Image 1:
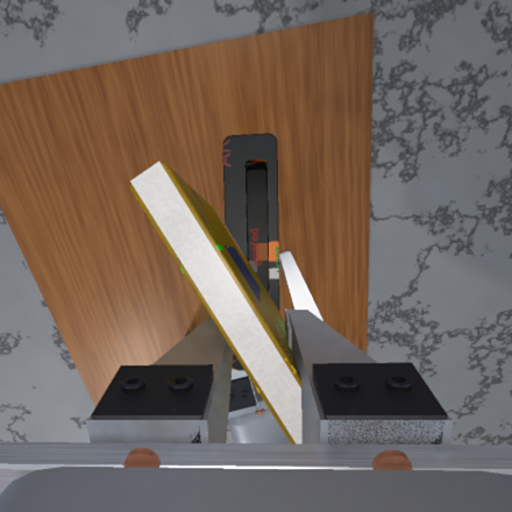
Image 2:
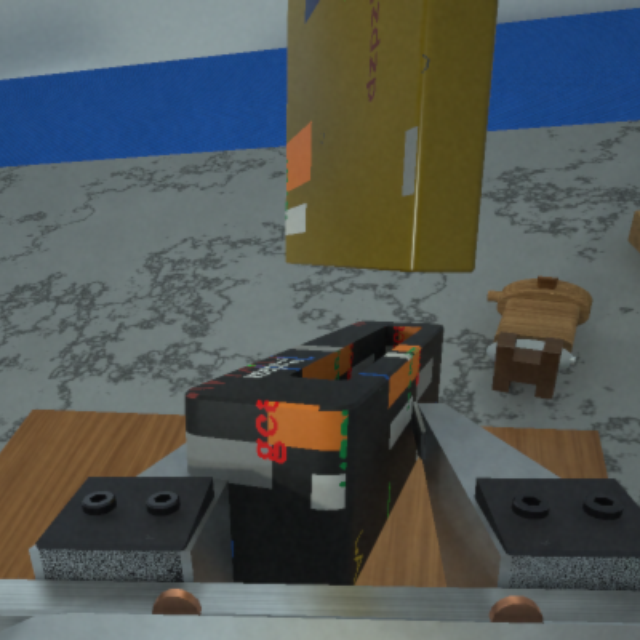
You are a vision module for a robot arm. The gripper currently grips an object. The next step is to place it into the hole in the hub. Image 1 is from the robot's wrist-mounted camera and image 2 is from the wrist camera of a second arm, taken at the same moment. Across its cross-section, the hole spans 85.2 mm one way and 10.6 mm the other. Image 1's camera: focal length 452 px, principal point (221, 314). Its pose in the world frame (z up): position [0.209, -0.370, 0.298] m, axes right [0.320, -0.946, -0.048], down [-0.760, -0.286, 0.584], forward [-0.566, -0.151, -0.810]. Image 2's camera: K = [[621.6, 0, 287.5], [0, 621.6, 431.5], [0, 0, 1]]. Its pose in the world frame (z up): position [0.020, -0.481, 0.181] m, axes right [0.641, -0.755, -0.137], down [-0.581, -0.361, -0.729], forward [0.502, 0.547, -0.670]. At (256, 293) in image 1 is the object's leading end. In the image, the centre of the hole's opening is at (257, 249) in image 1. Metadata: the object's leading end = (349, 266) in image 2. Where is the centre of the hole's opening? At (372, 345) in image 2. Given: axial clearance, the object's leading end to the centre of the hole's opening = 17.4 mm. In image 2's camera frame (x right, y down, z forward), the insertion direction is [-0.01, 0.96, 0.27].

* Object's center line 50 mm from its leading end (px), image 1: (255, 306)
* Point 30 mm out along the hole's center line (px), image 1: (257, 248)
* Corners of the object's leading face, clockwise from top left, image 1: (199, 221), (216, 210), (312, 364), (295, 374)
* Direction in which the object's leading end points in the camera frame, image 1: [0.08, -0.14, 0.99]
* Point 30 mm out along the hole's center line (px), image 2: (379, 203)
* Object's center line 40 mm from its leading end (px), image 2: (357, 23)
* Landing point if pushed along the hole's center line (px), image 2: (346, 358)
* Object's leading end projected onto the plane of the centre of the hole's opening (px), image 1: (256, 290)
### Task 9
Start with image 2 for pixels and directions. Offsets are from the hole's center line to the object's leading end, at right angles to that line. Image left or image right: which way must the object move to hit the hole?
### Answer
Image right
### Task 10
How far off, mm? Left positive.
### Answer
5.4 mm
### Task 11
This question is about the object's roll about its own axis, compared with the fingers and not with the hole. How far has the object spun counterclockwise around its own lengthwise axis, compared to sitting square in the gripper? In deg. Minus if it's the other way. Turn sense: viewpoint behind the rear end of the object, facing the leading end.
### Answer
30
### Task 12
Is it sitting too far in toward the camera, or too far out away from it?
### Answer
Too far in toward the camera
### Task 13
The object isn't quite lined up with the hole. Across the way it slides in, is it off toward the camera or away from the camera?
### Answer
toward
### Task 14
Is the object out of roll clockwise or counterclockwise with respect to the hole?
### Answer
Counterclockwise
